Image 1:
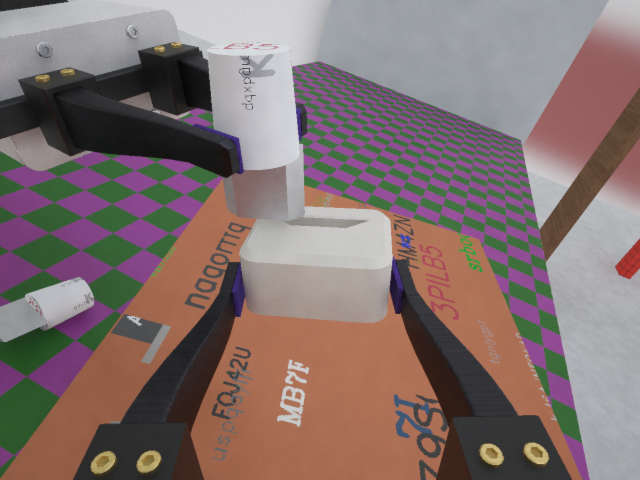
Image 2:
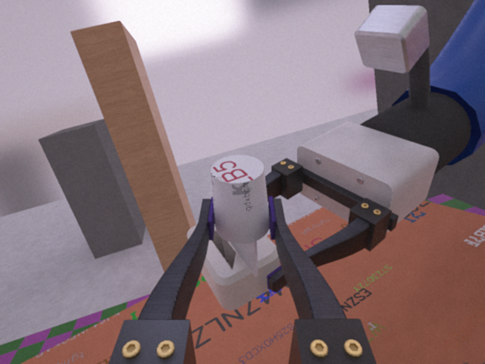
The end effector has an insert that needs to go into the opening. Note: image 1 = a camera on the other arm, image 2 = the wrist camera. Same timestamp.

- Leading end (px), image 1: [264, 216]
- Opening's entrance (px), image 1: [319, 221]
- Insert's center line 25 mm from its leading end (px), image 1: [257, 145]
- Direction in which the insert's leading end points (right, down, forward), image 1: [0.00, 0.83, 0.56]
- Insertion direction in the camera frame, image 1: [0.01, 0.86, 0.51]
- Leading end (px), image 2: [245, 258]
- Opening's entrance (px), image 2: [222, 243]
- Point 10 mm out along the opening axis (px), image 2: [219, 230]
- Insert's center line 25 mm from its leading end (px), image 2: [242, 219]
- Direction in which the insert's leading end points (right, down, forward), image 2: [0.07, 0.83, 0.55]
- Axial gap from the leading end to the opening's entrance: 3.1 mm
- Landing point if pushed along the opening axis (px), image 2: [246, 262]
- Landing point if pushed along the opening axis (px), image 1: [264, 224]
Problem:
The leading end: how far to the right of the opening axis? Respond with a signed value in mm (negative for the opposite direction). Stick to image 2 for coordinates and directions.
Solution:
10.6
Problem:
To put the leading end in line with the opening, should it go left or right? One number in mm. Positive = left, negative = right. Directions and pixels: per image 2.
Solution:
10.6
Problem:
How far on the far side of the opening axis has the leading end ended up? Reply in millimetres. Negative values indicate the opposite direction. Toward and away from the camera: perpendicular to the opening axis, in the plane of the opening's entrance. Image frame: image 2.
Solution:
-15.4
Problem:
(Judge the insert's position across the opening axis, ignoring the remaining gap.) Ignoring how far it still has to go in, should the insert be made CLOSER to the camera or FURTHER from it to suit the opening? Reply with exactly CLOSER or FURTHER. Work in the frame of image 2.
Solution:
FURTHER
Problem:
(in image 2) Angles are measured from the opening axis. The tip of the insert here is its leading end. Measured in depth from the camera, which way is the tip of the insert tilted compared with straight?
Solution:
Toward the camera
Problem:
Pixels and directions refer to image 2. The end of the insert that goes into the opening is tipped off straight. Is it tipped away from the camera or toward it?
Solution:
toward
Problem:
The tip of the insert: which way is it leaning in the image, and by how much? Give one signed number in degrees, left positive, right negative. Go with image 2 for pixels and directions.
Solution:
2°
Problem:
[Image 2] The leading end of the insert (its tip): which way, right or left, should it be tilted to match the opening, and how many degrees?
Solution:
Right, 2°
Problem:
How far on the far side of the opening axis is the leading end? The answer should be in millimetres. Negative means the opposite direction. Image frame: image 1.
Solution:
-0.7
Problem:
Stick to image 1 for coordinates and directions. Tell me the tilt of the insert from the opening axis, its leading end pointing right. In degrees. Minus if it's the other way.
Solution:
0
